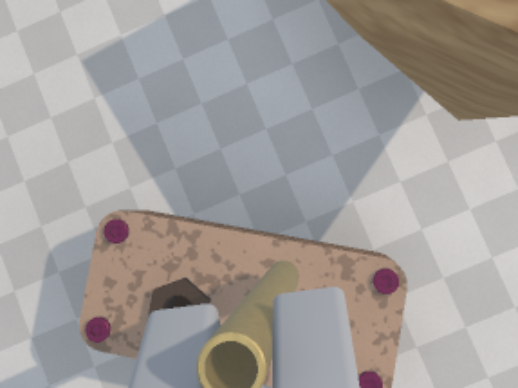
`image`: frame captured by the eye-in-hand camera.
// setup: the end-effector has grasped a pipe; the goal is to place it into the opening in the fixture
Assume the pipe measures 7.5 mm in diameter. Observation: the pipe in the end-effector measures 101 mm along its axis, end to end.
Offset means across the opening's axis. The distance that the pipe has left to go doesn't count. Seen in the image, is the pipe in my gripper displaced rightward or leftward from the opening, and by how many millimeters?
Rightward, 27.1 mm

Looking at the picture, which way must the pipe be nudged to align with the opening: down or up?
Down

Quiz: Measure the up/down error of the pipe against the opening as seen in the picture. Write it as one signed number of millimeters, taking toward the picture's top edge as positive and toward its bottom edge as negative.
+9.8 mm
